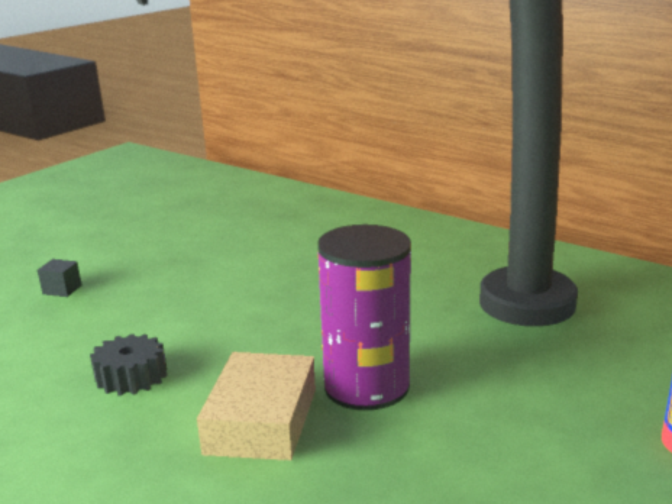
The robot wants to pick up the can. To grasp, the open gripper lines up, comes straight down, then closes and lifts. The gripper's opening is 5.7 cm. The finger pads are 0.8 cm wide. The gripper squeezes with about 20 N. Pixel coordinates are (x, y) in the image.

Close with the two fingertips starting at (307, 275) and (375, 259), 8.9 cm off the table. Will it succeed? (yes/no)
no
